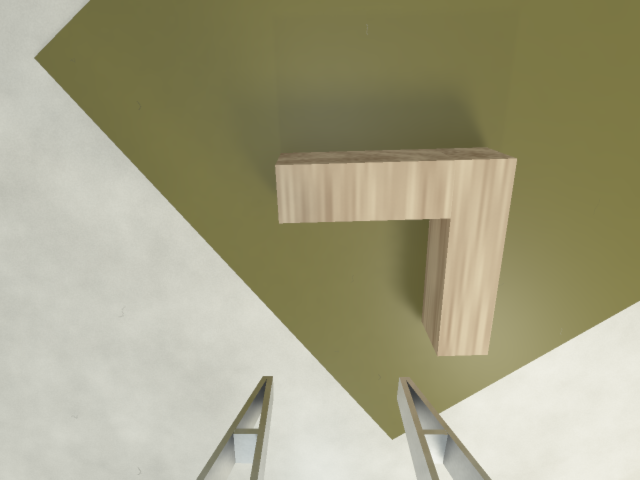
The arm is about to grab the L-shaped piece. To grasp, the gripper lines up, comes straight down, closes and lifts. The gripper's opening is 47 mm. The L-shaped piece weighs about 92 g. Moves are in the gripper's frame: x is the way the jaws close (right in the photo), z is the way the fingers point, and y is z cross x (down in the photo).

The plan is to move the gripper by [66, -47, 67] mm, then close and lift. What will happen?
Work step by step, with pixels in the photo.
Open fingertips: [418, 216] and [513, 218]
Their height above the table: 17 mm
Way in: a finger hits the L-shaped piece at [420, 216].
Answer: A finger hits the L-shaped piece on the way in.

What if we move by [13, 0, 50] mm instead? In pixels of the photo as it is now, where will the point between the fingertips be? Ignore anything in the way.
[356, 315]

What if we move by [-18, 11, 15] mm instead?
[290, 383]

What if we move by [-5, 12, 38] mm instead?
[320, 351]

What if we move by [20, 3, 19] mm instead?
[379, 361]
